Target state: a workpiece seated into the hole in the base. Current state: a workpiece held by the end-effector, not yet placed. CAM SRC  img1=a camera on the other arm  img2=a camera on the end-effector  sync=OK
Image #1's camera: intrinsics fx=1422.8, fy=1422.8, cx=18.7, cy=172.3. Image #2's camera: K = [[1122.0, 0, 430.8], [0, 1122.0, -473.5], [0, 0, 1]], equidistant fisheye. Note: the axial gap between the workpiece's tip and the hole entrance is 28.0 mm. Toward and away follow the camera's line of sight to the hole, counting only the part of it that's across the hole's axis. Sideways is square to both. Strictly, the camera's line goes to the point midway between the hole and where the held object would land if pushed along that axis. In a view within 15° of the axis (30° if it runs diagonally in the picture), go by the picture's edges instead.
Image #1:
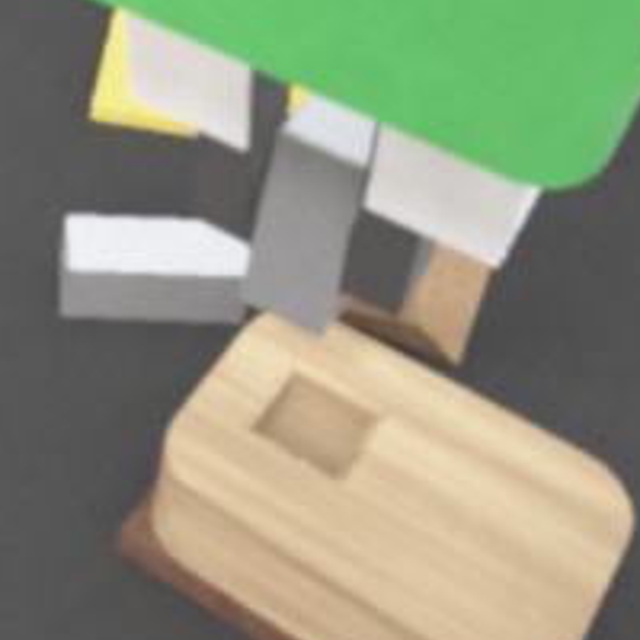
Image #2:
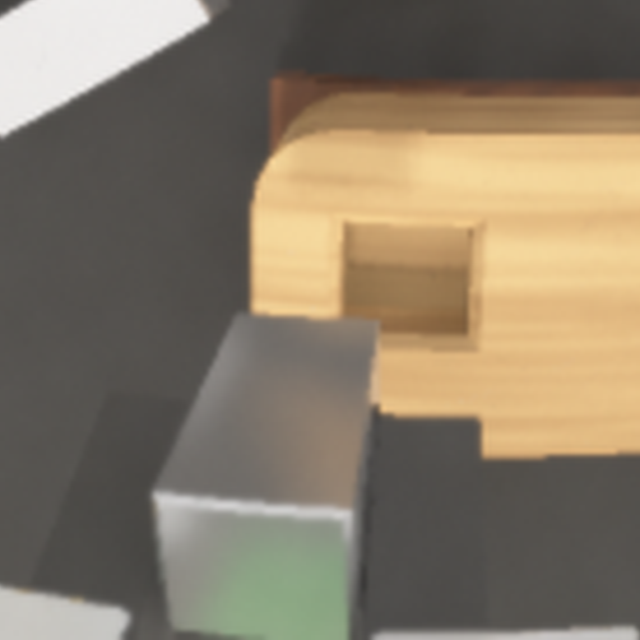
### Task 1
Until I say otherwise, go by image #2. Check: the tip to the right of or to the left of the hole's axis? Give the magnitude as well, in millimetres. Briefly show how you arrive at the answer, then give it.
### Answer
Tip at (310, 373), hole at (404, 285)
Gap along the axis ≈ 28.0 mm
Pushed straight in, it lands at (334, 282)
Its miss has a component of 69.9 px to the left
Scale that way ≈ 7.62 px/mm
Offset = 69.9 / 7.62 = 9.2 mm
So: 9.2 mm left

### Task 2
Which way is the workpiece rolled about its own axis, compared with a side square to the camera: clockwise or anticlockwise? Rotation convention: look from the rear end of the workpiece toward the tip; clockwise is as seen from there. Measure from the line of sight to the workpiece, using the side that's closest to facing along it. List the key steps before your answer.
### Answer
Across its tip, its midline runs from (245, 368) to (375, 375)
Square to the camera, that would run from (247, 356) to (374, 387)
So it's rolled about 13° anticlockwise
So: Anticlockwise
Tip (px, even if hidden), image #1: (299, 292)
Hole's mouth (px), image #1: (316, 416)
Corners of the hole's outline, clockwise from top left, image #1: (296, 362), (379, 408), (337, 472), (252, 423)
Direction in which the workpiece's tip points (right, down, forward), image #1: [-0.05, 0.71, 0.71]
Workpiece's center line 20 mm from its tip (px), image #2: (286, 461)
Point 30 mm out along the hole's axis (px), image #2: (394, 385)
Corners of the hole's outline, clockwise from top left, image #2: (341, 225), (472, 230), (467, 341), (338, 335)
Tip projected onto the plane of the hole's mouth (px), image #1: (270, 391)
